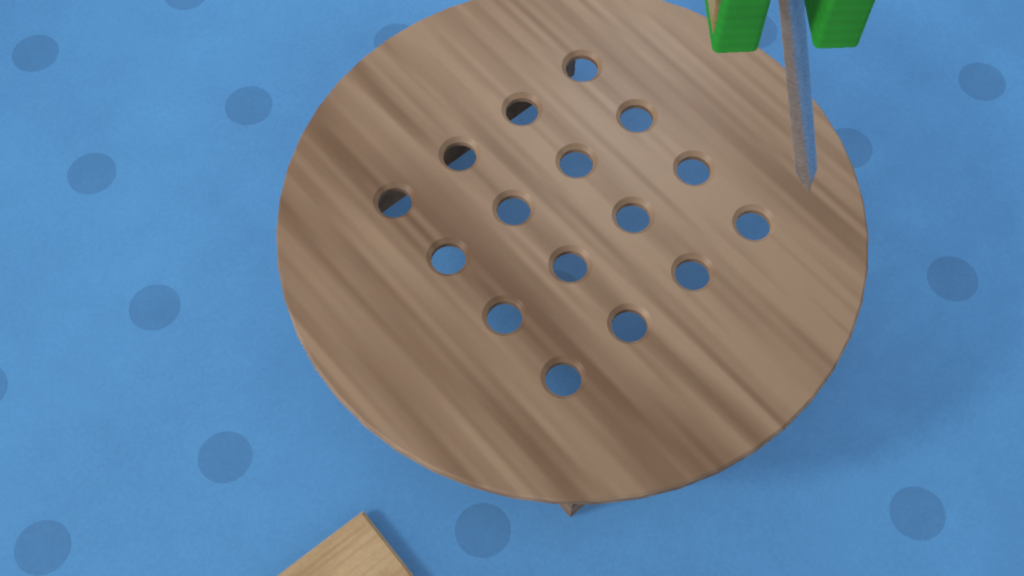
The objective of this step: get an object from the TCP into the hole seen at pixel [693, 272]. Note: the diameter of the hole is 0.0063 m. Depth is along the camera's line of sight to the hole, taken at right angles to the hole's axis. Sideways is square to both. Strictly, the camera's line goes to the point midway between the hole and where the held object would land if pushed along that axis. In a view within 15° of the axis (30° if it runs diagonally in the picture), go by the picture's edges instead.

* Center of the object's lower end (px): (808,190)
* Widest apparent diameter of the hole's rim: 36 px
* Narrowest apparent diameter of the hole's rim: 31 px
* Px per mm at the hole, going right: 5.7
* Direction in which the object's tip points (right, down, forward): [0.23, 0.64, 0.74]
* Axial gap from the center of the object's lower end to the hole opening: 11 mm
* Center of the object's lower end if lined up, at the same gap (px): (701,241)
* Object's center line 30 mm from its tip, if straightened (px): (848,87)

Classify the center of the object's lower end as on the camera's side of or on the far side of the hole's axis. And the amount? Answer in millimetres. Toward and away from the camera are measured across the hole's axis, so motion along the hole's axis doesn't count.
Far side, 16 mm

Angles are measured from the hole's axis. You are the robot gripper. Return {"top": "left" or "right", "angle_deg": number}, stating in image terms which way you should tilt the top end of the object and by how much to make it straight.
{"top": "right", "angle_deg": 17}

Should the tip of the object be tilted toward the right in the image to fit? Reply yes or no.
no

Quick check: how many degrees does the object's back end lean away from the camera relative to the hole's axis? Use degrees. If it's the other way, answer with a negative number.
8
